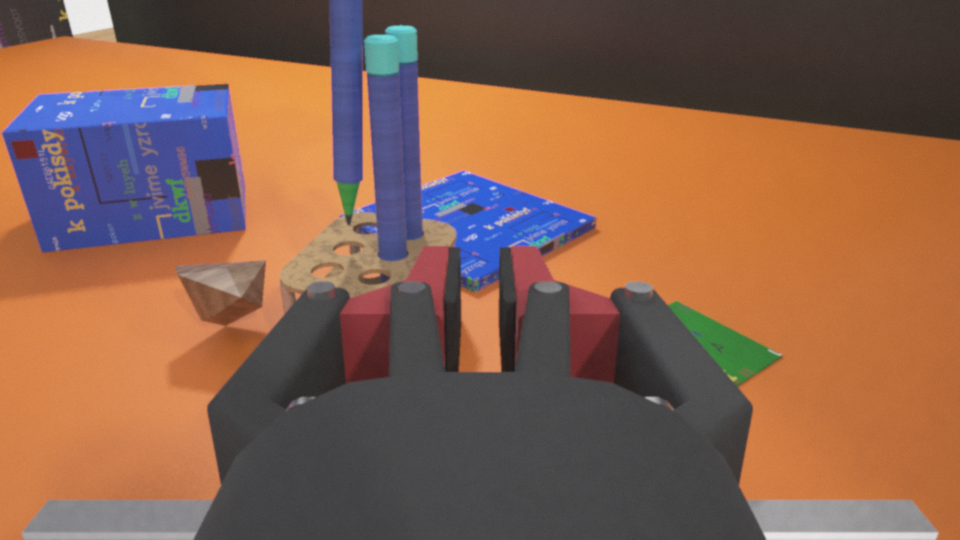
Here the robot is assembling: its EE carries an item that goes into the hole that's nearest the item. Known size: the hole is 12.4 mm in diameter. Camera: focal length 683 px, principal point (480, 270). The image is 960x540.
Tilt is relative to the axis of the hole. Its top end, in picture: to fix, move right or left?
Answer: left

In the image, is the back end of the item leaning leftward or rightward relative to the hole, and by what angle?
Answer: Rightward, 4°

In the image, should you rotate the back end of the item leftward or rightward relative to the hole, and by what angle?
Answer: Leftward, 4°

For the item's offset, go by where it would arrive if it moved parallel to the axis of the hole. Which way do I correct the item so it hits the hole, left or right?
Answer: left

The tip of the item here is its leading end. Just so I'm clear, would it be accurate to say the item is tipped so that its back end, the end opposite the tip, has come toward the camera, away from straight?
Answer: No

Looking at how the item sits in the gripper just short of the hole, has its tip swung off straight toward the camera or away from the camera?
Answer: Its tip has swung 2° toward the camera.

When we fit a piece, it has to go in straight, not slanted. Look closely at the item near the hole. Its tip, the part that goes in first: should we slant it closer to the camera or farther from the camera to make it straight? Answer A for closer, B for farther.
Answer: B
